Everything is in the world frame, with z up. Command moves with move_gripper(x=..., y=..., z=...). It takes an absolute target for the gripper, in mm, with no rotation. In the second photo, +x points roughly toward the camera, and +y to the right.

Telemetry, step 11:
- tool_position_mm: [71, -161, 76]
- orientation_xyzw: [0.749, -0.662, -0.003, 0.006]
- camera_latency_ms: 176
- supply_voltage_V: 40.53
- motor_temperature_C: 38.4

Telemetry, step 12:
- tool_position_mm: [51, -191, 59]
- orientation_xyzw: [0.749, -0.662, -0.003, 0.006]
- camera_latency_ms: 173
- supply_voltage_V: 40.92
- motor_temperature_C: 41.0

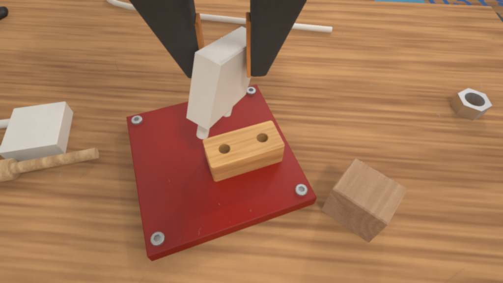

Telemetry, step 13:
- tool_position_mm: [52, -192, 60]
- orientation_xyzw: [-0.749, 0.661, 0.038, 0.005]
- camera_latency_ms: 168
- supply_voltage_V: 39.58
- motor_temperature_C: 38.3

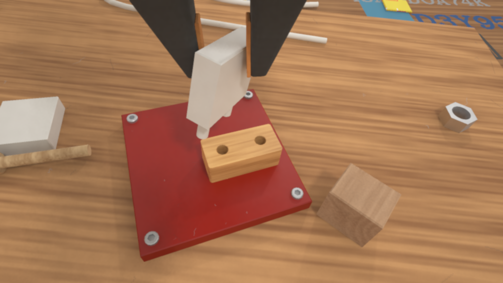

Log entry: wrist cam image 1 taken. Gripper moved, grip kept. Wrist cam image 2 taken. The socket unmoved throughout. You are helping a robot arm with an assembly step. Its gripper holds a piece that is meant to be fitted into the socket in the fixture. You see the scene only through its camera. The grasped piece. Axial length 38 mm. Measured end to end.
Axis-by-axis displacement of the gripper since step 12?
[1, -1, 1]

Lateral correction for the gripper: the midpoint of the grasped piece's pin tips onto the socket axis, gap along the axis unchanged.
move_gripper(x=51, y=-180, z=60)

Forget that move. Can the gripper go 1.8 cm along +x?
move_gripper(x=70, y=-192, z=60)
